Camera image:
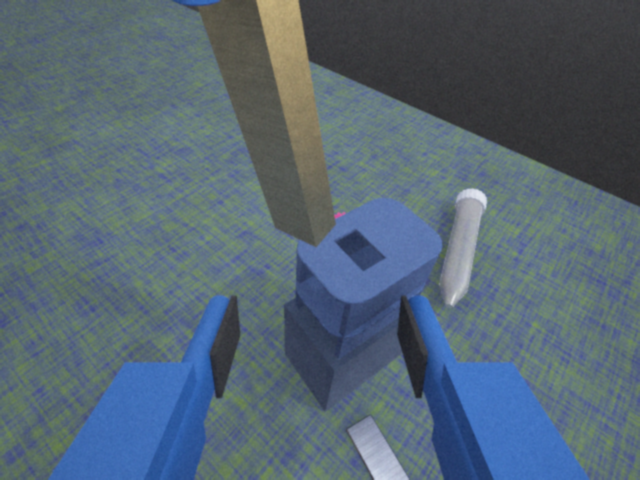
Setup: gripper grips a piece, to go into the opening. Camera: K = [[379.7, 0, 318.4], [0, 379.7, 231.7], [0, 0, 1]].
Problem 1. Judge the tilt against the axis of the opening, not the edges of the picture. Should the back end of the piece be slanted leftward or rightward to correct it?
It should be slanted rightward.
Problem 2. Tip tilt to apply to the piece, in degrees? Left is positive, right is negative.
+12°
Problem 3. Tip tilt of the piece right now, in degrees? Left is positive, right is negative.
-12°
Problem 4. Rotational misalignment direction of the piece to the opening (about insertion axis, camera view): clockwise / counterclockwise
counterclockwise
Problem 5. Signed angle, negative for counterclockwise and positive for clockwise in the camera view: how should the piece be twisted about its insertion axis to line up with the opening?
18°
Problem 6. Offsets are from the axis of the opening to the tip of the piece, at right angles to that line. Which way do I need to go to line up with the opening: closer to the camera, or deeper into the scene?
Deeper into the scene.
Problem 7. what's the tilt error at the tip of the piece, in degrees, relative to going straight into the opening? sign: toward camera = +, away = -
-2°
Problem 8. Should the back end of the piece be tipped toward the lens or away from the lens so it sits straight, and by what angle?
Away from the lens, 2°
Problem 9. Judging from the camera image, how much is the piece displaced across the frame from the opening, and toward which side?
21.0 mm toward the left
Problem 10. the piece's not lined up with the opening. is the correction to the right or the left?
to the right
